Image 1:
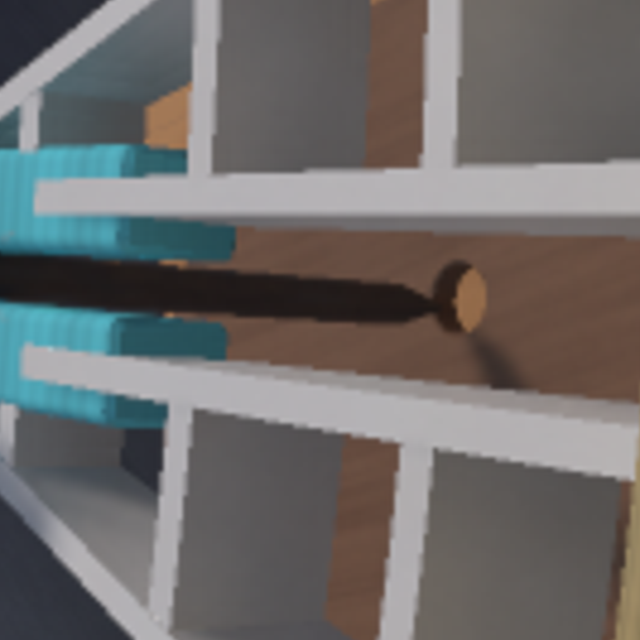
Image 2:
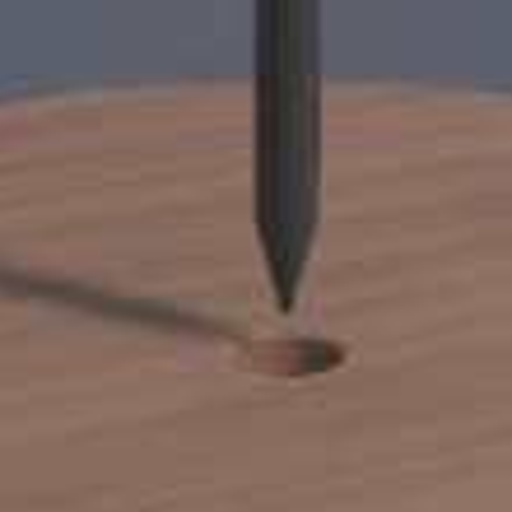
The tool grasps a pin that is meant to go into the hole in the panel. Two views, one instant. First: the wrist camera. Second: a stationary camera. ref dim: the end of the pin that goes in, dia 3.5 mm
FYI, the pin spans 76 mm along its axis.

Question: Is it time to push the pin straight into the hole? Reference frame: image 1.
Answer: Yes. It's lined up and straight, so guide it straight in.
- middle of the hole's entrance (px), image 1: [457, 299]
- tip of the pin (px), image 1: [440, 307]
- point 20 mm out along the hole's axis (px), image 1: [290, 287]
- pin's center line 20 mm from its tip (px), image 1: [270, 295]
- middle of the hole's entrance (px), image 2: [285, 352]
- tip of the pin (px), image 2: [285, 312]
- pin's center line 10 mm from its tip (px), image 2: [286, 129]
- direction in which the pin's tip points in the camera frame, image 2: [-0.01, 0.84, 0.55]
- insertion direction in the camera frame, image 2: [-0.01, 0.84, 0.55]
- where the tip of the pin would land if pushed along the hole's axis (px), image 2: [285, 347]
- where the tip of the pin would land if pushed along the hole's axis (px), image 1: [455, 308]
